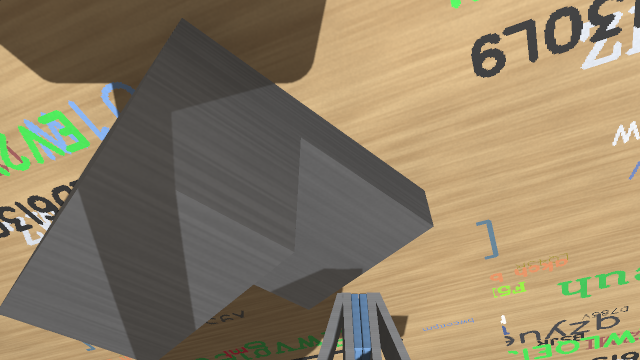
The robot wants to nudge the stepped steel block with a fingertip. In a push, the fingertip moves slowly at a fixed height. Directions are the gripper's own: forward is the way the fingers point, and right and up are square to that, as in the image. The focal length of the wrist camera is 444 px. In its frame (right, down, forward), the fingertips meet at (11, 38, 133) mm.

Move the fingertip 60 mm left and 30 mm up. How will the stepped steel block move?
It slides, and turns clockwise by about 40° (seen from above).

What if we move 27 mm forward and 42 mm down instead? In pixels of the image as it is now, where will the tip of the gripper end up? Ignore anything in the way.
(348, 304)

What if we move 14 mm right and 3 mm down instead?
(401, 311)

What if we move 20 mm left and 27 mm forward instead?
(293, 238)

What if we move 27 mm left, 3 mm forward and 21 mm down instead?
(273, 333)
